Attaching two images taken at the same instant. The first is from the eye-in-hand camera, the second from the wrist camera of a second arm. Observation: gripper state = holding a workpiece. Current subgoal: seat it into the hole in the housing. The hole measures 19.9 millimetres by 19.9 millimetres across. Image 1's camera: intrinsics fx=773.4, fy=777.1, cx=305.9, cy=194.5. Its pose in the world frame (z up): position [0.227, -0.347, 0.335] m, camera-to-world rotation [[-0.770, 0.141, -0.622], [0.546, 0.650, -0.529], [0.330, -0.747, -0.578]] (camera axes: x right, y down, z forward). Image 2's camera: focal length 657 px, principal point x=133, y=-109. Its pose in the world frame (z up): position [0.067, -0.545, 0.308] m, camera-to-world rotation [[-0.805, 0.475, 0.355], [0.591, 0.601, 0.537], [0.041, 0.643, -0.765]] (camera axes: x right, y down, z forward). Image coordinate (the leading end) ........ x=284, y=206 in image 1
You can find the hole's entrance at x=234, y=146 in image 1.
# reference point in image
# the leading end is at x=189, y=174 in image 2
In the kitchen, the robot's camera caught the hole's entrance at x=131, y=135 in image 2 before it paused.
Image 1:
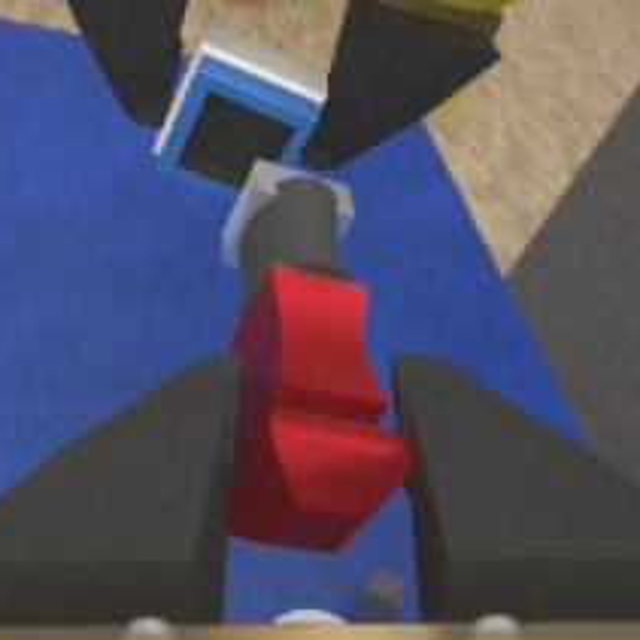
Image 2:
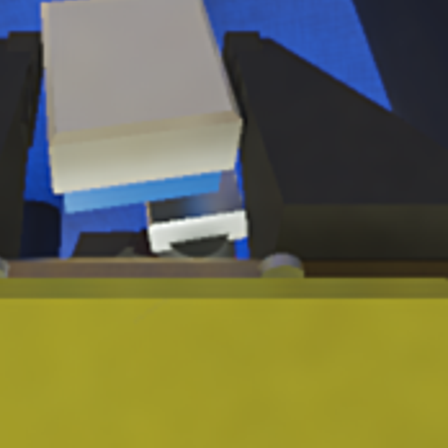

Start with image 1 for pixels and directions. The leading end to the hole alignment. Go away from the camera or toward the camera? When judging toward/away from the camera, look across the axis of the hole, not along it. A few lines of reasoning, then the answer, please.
Image 1: leading end at x=284, y=206, hole at x=234, y=146
Image 2: leading end at x=189, y=174, hole at x=131, y=135
Let g be the gap along the axis, d the offset away from image 1's camera, and s the offset to the right in image 1
s ≈ 11.5 mm
In image 1 it looks 10.1 mm out along the axis: 0.5 g + 0.86 d - 0.06 s = 10.1
In image 2 it looks 7.4 mm out along the axis: 0.55 g - 0.82 d + 0.14 s = 7.4
Solving: g = 15.7 mm, d = 3.4 mm
So: toward

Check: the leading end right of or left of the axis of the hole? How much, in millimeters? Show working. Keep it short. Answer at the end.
Leading end at x=284, y=206, hole at x=234, y=146
Gap along the axis ≈ 15.6 mm
Pushed straight in, it lands at x=286, y=166
Its miss has a component of 53.5 px right
Scale that way ≈ 4.64 px/mm
Offset = 53.5 / 4.64 = 11.5 mm
So: right, 11.5 mm

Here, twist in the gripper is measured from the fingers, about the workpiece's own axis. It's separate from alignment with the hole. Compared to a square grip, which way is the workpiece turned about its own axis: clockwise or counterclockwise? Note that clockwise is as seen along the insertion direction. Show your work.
Across its leading end, its midline runs from x=241, y=194 to x=325, y=218
Square in the fingers, that would run from x=239, y=209 to x=329, y=203
So it's rolled about 24° clockwise
So: clockwise

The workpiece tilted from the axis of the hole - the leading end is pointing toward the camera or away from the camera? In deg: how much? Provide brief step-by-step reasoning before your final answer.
If it were straight, the workpiece would be seen about 34° from end-on
It's seen about 39° from end-on
Its back end leans 39 - 34 = 5° away from the camera, so its leading end points toward the camera
So: toward, 5°

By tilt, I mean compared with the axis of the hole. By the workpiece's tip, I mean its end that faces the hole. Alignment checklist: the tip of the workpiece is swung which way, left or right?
left

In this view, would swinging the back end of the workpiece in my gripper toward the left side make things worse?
No

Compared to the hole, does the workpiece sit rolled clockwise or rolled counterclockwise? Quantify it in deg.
counterclockwise, 3°

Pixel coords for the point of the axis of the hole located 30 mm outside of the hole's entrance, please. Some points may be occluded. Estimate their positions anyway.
x=221, y=229

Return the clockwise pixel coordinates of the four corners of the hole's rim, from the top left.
x=208, y=90, x=296, y=127, x=258, y=198, x=174, y=165

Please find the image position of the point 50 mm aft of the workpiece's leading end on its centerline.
x=305, y=417

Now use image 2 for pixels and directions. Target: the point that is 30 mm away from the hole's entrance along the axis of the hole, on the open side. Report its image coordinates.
x=130, y=216

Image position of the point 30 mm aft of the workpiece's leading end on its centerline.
x=195, y=237

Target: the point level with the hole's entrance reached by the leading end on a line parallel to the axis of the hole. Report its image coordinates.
x=193, y=129
